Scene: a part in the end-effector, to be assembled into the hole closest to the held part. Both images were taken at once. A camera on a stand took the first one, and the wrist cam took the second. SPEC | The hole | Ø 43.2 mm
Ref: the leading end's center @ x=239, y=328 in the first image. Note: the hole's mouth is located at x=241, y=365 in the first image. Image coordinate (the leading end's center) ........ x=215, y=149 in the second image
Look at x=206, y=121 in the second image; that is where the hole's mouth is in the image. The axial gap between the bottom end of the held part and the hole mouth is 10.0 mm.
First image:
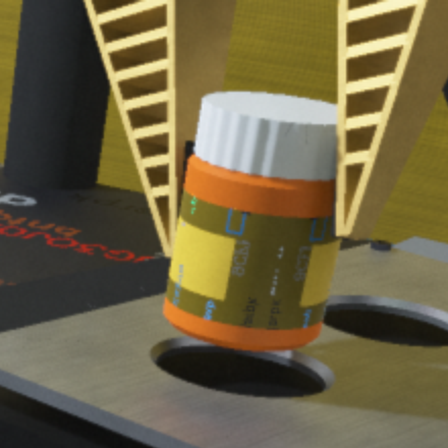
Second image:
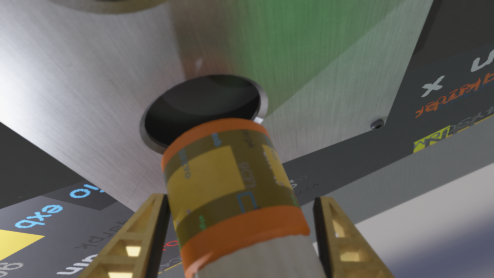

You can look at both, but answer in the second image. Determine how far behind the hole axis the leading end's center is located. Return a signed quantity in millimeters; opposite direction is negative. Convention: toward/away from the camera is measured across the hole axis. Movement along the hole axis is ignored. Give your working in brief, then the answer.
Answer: The second image: leading end at x=215, y=149, hole at x=206, y=121
The first image: leading end at x=239, y=328, hole at x=241, y=365
Let g be the gap along the axis, d the offset away from the second image's camera, and s the offset to the right in the second image
s ≈ -0.1 mm
In the second image it looks 10.3 mm out along the axis: 0.82 g + 0.58 d = 10.3
In the first image it looks 8.7 mm out along the axis: 0.96 g - 0.24 d - 0.17 s = 8.7
Solving: g = 10.0 mm, d = 3.7 mm
Answer: 3.7
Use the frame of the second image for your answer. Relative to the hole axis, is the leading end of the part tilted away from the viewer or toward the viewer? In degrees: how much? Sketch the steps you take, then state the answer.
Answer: If it were straight, the part would be seen about 60° from end-on
It's seen about 60° from end-on
Its tail end leans 60 - 60 = 0°
Answer: 0°
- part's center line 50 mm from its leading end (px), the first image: x=280, y=117
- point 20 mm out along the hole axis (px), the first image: x=257, y=286
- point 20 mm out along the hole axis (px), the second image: x=222, y=168
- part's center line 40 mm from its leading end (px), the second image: x=251, y=260
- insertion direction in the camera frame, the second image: [-0.31, -0.80, 0.51]
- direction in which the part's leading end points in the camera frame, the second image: [-0.31, -0.80, 0.51]
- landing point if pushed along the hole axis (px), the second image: x=208, y=127
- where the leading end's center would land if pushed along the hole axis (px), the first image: x=232, y=367
